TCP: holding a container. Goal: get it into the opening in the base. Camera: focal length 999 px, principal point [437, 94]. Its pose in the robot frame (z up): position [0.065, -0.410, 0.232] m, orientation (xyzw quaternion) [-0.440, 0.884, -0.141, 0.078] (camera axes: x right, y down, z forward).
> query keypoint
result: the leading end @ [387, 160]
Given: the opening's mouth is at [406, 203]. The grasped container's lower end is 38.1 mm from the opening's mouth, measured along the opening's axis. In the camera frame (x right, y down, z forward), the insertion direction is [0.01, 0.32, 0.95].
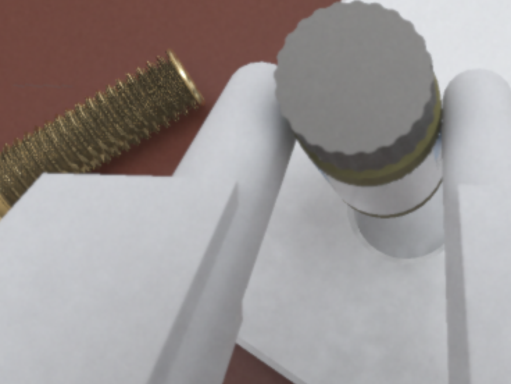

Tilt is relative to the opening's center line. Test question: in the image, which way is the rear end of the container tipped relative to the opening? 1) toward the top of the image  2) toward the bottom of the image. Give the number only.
2

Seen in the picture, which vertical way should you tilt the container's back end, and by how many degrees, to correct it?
Up, 3.4°

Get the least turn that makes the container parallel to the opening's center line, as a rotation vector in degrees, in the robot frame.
[3, 2, 0]

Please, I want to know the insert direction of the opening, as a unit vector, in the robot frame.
[0.00, 0.00, -1.00]

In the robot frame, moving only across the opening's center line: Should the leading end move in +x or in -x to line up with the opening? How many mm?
-x, 1.0 mm

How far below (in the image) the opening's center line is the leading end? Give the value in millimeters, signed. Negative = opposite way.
0.2

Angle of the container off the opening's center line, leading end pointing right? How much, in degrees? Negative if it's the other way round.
1.0

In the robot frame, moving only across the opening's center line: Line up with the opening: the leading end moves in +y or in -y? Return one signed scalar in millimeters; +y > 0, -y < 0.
-1.6

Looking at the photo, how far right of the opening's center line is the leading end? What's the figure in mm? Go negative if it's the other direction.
-1.9

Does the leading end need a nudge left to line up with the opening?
no

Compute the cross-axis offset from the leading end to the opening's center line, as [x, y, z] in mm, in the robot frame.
[-1.0, -1.6, 0.0]
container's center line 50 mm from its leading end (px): [358, 87]
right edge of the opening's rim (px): [460, 203]
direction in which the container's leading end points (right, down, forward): [0.03, 0.26, 0.97]
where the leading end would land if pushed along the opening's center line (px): [398, 204]
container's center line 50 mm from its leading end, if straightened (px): [365, 66]
